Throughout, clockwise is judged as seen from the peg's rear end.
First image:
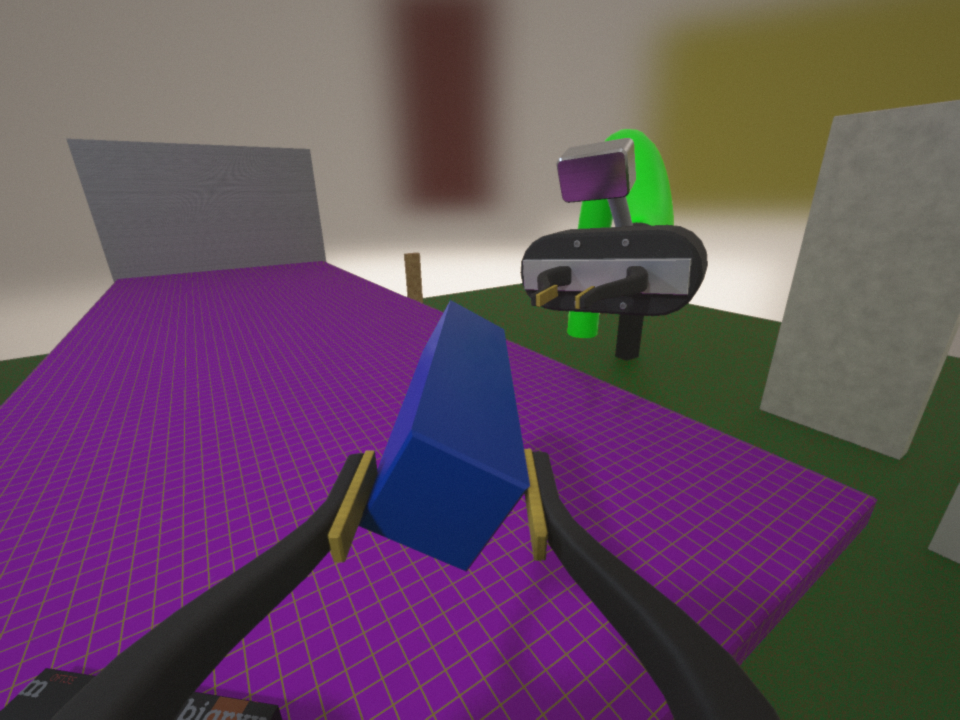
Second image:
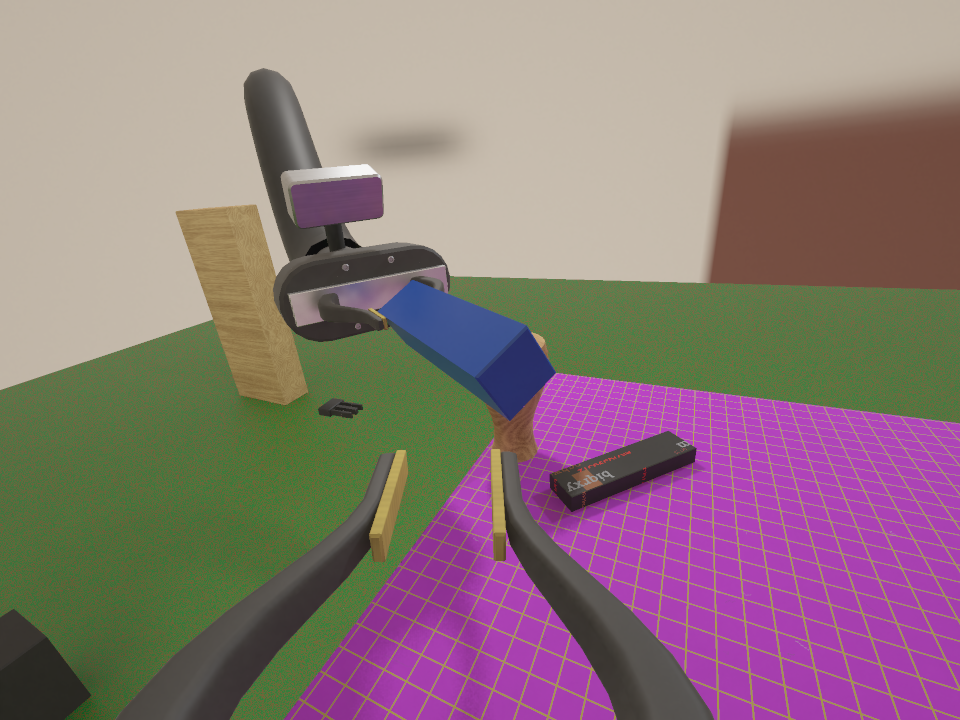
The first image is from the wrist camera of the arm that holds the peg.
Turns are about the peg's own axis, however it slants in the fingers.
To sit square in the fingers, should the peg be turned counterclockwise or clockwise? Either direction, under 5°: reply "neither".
Counterclockwise
